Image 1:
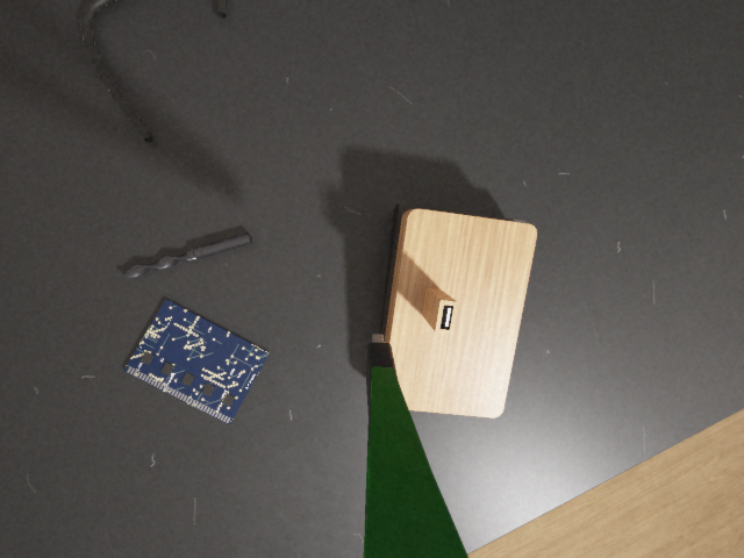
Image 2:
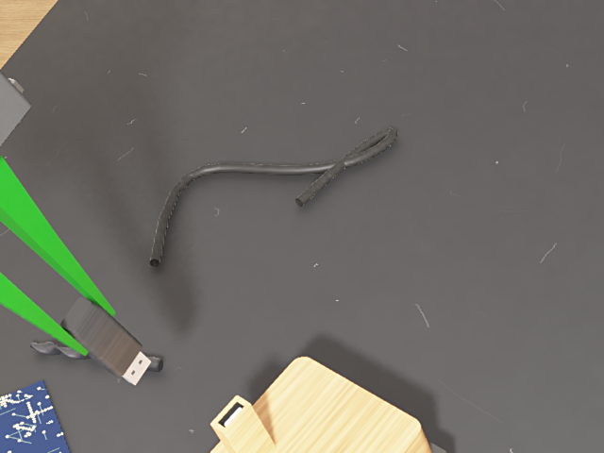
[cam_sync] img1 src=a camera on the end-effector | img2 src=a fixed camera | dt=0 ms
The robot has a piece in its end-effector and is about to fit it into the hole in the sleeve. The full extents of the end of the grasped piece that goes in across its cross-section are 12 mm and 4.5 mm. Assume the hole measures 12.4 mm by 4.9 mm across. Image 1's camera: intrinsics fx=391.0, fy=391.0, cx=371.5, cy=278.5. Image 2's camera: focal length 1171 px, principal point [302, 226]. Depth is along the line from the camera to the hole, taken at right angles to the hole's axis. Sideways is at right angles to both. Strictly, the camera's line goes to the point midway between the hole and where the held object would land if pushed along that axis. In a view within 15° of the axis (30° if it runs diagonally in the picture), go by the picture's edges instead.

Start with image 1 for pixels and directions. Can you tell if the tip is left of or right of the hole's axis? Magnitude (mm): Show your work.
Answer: Tip at [376, 346], hole at [446, 317]
Gap along the axis ≈ 20.6 mm
Pushed straight in, it lands at [373, 332]
Its miss has a component of 70.6 px left
Scale that way ≈ 2.04 px/mm
Offset = 70.6 / 2.04 = 34.6 mm
Answer: Left, 34.6 mm

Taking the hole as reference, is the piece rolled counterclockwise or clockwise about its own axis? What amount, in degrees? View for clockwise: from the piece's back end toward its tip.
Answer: Counterclockwise, 5°

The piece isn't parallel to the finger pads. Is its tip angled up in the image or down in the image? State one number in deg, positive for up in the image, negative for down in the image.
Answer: 0

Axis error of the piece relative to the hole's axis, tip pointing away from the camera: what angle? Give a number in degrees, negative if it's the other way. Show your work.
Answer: Tip at [376, 346]
10 mm back along its center line: [378, 357]
If it were straight, that would be at [378, 354]
The difference has a component of 2.9 px away from the camera
At about 2.32 px/mm, that's 2.9 / 2.32 = 1.2 mm
Its back end leans asin(1.2 / 10) = 7° that way, so its tip points toward the camera
Answer: -7

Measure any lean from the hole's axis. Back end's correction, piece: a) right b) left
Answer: a

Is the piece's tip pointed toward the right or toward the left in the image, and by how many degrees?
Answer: Toward the right, 6°
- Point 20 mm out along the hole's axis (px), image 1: [458, 328]
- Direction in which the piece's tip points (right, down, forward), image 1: [-0.05, -0.31, 0.95]
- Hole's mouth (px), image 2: [230, 414]
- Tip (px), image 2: [140, 371]
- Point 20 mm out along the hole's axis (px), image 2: [214, 387]
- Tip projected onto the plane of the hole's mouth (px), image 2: [158, 399]

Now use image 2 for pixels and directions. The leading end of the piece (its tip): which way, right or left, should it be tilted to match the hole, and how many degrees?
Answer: Left, 9°

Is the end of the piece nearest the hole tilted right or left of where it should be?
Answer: right
